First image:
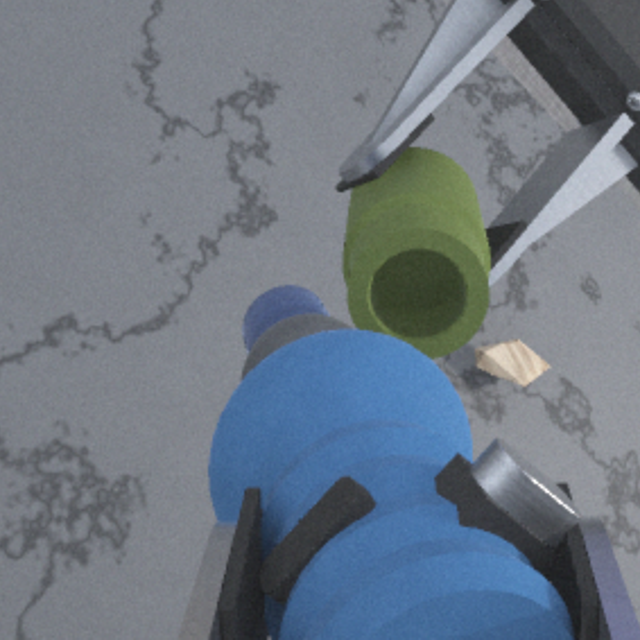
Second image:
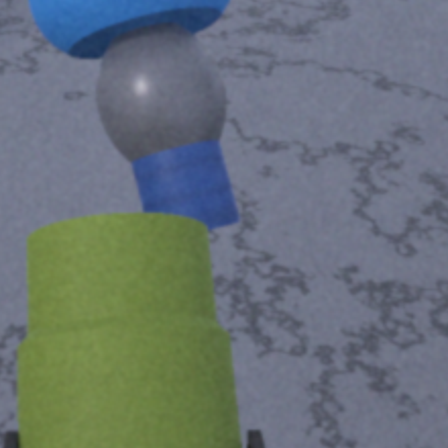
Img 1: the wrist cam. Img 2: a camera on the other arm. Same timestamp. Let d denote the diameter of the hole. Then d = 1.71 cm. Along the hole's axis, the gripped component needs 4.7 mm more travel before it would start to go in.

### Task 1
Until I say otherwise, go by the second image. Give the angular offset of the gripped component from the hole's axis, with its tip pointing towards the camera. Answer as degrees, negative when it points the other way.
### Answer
-13
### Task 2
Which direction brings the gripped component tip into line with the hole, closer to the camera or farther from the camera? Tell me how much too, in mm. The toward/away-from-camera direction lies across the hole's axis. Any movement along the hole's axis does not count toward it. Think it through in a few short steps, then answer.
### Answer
The second image: tip at (196, 233), hole at (117, 237)
The first image: tip at (284, 323), hole at (418, 295)
Let g be the gap along the axis, d the offset away from the second image's camera, and s the offset to the right in the second image
s ≈ 11.9 mm
In the second image it looks -0.2 mm out along the axis: 0.97 g - 0.24 d + 0.01 s = -0.2
In the first image it looks -23.5 mm across the axis (right is positive): -0.82 d - 0.58 s = -23.5
Solving: g = 4.7 mm, d = 20.2 mm
Answer: Closer, 20.2 mm
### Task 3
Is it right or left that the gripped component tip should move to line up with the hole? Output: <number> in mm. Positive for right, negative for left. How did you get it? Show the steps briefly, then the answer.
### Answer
Tip at (196, 233), hole at (117, 237)
Gap along the axis ≈ 4.7 mm
Pushed straight in, it lands at (199, 262)
Its miss has a component of 79.2 px right
Scale that way ≈ 6.66 px/mm
Offset = 79.2 / 6.66 = 11.9 mm
Answer: -11.9
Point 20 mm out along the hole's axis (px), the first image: (420, 349)
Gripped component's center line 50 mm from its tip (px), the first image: (355, 490)
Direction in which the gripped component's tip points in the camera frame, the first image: [-0.28, -0.22, 0.94]
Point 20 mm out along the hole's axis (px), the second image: (109, 104)
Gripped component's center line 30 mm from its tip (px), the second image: (150, 56)
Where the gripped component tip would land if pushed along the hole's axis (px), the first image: (287, 312)
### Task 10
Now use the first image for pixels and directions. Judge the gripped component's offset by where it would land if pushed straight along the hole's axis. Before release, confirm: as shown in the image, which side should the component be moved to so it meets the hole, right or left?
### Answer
Right
